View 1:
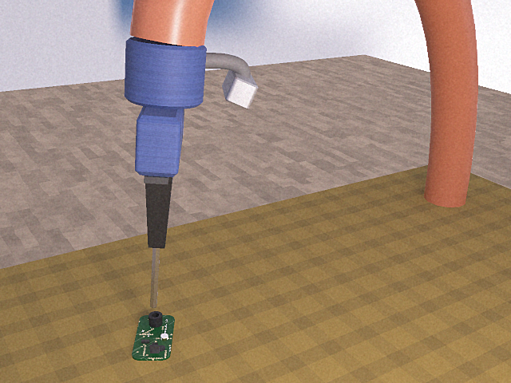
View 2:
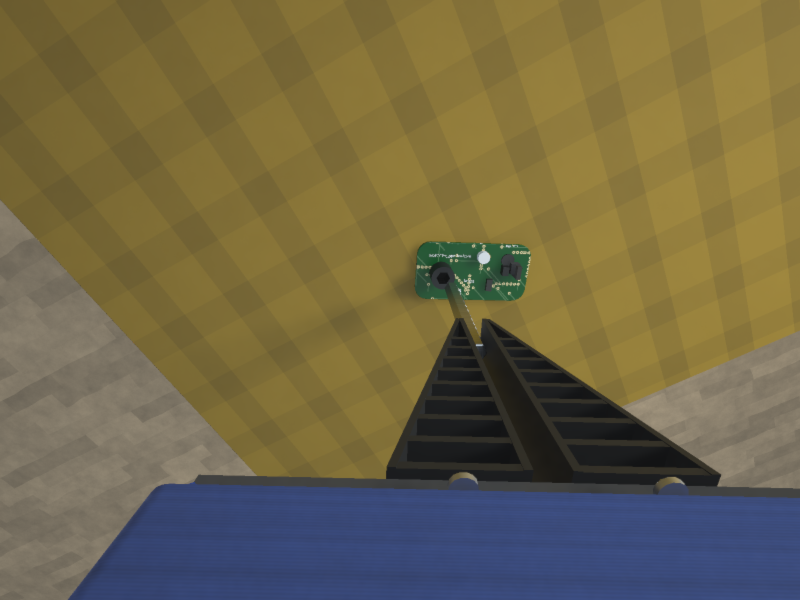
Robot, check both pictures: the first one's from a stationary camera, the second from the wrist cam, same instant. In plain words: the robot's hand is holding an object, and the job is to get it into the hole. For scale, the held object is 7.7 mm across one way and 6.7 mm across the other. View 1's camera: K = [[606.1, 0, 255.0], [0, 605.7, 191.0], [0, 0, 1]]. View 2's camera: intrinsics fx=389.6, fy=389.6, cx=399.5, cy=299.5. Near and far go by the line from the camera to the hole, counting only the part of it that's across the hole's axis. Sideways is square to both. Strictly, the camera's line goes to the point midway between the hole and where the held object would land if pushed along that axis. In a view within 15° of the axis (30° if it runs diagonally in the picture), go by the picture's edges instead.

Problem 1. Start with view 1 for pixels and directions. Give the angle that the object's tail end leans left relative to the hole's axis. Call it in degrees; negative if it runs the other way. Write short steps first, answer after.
Tip at [153, 306]
50 mm back along its center line: [155, 261]
If it were straight, that would be at [151, 263]
The difference has a component of 4.0 px right
At about 1.05 px/mm, that's 4.0 / 1.05 = 3.8 mm
Its tail end leans asin(3.8 / 50) = 4° that way, so its tip points left
So: -4

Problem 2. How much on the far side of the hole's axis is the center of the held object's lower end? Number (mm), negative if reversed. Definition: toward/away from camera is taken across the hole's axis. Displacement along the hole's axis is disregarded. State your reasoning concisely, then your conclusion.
View 1: tip at [153, 306], hole at [155, 315]
View 2: tip at [451, 288], hole at [443, 278]
Let g be the gap along the axis, d the offset away from view 1's camera, and s the offset to the right in view 1
s ≈ -1.7 mm
In view 1 it looks 8.5 mm out along the axis: 0.82 g + 0.57 d = 8.5
In view 2 it looks 1.6 mm across the axis (right is positive): -0.92 d + 0.38 s = 1.6
Solving: g = 12.1 mm, d = -2.4 mm
So: -2.4

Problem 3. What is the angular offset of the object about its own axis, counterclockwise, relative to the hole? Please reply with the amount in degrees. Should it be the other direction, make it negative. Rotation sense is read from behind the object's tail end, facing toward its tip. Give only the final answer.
+2

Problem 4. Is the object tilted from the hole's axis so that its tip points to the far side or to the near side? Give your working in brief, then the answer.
If it were straight, the object would be seen about 56° from end-on
It's seen about 60° from end-on
Its tail end leans 60 - 56 = 4° to the far side, so its tip points to the near side
So: Near side

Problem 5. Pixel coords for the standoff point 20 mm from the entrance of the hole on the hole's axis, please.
[154, 298]

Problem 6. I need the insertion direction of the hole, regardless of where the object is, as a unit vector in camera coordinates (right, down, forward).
[-0.03, 0.92, 0.40]

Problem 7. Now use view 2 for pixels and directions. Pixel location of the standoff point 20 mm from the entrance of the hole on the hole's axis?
[449, 290]

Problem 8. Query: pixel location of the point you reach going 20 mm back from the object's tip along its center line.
[455, 299]

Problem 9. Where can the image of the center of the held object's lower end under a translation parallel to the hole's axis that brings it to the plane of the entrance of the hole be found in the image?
[447, 280]

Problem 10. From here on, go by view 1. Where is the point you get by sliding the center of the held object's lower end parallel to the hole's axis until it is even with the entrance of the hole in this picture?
[153, 316]

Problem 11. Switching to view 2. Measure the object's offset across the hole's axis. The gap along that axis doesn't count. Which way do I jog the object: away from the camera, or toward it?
toward

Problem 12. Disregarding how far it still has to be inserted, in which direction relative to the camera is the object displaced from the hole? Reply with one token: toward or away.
away

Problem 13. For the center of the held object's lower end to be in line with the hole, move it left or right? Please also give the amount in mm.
1.6 mm left

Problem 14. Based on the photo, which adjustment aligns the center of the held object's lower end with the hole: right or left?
Left
